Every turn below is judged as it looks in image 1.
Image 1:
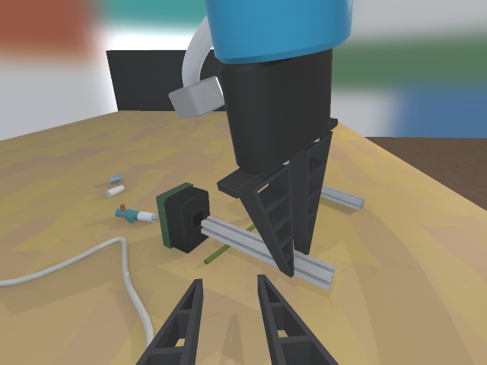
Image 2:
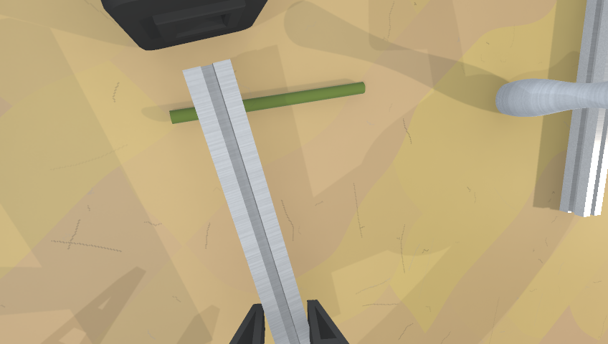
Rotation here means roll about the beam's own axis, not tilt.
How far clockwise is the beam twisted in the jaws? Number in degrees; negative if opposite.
14.3
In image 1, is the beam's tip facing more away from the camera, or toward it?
Away
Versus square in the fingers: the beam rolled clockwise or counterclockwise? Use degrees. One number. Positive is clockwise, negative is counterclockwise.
14.3
